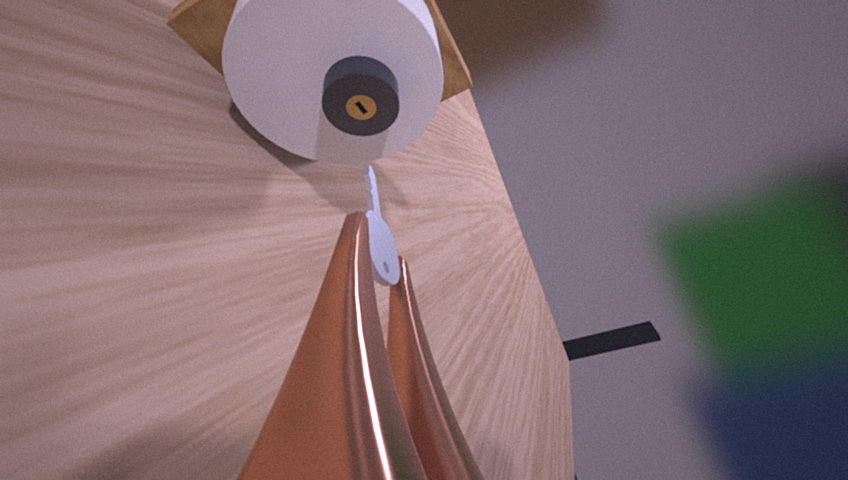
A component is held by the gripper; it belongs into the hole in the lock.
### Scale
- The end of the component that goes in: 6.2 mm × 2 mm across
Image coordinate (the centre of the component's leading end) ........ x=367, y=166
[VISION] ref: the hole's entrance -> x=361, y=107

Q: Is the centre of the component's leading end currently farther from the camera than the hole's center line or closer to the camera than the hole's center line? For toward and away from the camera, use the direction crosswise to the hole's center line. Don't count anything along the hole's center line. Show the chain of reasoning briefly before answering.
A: Tip at x=367, y=166, hole at x=361, y=107
Gap along the axis ≈ 32.3 mm
Pushed straight in, it lands at x=367, y=109
Its miss has a component of 1.8 px farther from the camera
Scale that way ≈ 1.99 px/mm
Offset = 1.8 / 1.99 = 0.9 mm
Answer: Farther

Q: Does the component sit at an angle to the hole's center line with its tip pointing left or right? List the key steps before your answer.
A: Tip at x=367, y=166
30 mm back along its center line: x=378, y=239
If it were straight, that would be at x=368, y=234
The difference has a component of 9.3 px right
At about 3.07 px/mm, that's 9.3 / 3.07 = 3.0 mm
Its back end leans asin(3.0 / 30) = 6° that way, so its tip points left
Answer: Left

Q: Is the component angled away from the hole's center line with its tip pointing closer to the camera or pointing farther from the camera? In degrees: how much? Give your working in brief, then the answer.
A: Tip at x=367, y=166
30 mm back along its center line: x=378, y=239
If it were straight, that would be at x=368, y=234
The difference has a component of 6.9 px farther from the camera
At about 1.71 px/mm, that's 6.9 / 1.71 = 4.0 mm
Its back end leans asin(4.0 / 30) = 8° that way, so its tip points closer to the camera
Answer: 8° closer
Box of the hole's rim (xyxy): [354, 100, 368, 114]
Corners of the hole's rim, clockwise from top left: x=354, y=103, x=359, y=100, x=368, y=112, x=363, y=114
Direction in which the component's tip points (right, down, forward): [-0.18, -0.88, 0.44]
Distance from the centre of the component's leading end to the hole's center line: 2.6 mm
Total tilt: 10°
